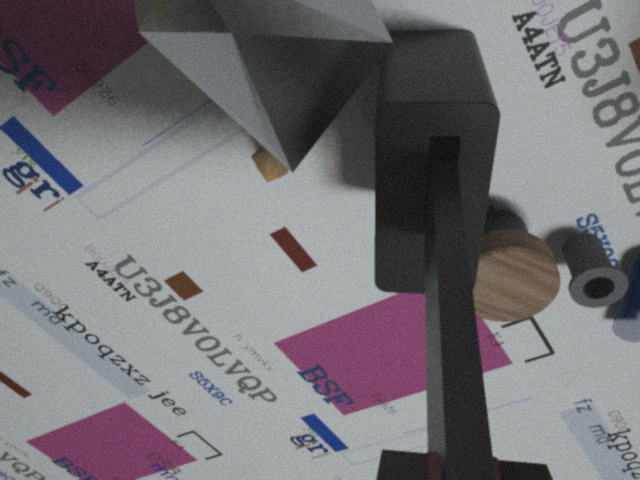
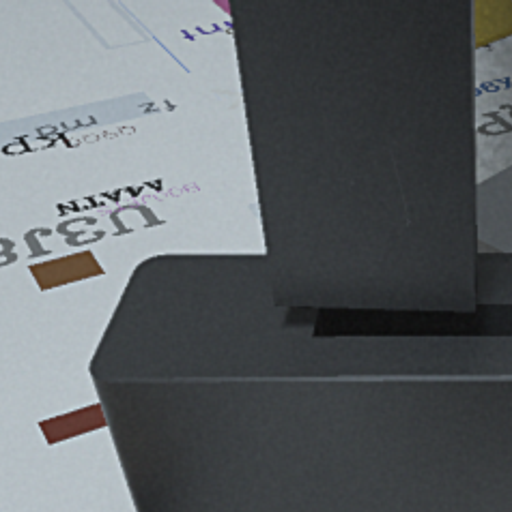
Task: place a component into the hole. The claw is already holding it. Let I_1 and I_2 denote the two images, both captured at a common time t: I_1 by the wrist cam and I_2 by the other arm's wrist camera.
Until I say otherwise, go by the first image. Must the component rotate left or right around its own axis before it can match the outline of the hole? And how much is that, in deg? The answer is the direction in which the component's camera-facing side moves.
left, 1°
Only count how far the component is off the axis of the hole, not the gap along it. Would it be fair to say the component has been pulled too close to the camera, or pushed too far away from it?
pushed
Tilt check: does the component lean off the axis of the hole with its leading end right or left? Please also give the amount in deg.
right, 1°
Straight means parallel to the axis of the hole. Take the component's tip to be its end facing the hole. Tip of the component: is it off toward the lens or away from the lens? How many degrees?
Away from the lens, 2°
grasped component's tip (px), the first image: (439, 204)
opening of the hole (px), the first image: (441, 182)
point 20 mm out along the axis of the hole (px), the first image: (445, 226)
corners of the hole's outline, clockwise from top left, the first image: (430, 135), (460, 135), (451, 223), (424, 223)
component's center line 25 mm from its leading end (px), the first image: (443, 263)
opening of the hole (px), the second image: (418, 320)
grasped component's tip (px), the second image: (377, 297)
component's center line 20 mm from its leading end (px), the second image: (365, 145)
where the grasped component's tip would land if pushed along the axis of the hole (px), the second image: (380, 319)
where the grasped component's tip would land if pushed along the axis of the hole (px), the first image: (439, 198)
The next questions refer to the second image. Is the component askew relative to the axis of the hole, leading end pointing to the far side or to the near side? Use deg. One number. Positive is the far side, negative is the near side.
-1
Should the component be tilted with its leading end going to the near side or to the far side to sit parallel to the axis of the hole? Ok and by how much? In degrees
far side, 1°
